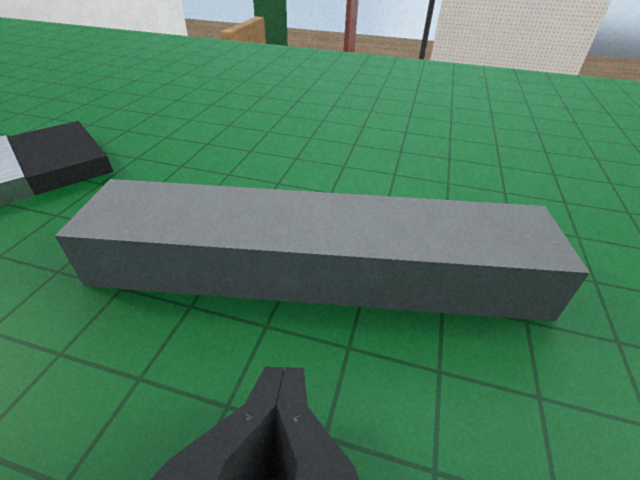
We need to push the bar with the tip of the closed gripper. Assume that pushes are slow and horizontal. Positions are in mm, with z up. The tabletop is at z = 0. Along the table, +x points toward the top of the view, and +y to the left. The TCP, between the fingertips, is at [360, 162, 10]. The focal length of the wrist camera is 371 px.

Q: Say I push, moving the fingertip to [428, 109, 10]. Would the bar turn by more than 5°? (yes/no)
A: yes
